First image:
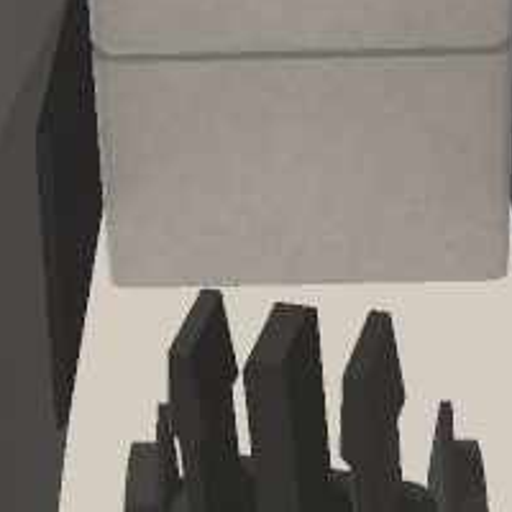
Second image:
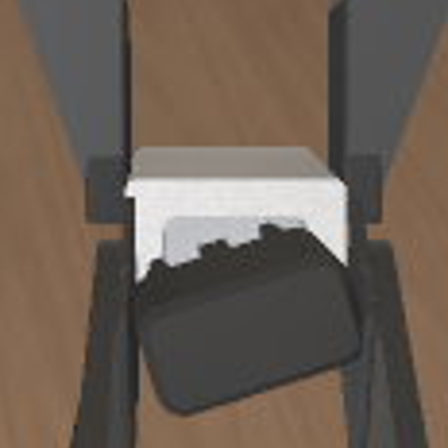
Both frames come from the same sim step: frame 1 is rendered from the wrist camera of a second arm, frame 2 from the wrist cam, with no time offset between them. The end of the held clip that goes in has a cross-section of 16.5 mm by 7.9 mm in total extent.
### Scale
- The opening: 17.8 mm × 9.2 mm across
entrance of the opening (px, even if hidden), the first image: [306, 205]
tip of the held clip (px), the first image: [279, 332]
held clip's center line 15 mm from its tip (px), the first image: [295, 491]
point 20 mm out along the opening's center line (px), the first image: [311, 428]
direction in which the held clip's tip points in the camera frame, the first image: [-0.08, -0.90, -0.42]
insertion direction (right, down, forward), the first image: [-0.02, -0.91, -0.42]
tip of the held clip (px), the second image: [220, 273]
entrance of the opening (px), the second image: [236, 254]
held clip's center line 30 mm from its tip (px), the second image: [246, 323]
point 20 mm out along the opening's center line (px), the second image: [243, 281]
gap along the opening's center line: 11.5 mm
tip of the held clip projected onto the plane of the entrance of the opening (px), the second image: [218, 258]
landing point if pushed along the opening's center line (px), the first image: [275, 201]
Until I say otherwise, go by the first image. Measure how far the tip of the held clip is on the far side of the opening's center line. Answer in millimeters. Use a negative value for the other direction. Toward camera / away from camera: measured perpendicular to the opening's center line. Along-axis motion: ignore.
0.6
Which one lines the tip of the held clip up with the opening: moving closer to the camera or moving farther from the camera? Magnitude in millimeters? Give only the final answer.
closer, 0.6 mm
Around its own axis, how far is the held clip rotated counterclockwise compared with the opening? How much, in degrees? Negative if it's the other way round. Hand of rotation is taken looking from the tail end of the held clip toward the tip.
17.4
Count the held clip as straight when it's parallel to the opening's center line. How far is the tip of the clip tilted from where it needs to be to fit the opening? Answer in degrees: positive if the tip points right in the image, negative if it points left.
-3.1°
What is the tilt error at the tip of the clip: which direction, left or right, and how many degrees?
Left, 3.1°
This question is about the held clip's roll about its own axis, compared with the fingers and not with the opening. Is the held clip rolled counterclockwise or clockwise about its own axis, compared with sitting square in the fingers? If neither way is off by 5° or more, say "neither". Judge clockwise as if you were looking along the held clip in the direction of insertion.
counterclockwise
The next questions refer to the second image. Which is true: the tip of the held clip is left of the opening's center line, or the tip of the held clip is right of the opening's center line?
left
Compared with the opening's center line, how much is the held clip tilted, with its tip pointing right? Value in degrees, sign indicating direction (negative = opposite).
-3.1
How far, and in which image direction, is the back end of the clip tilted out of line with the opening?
3.1° to the right
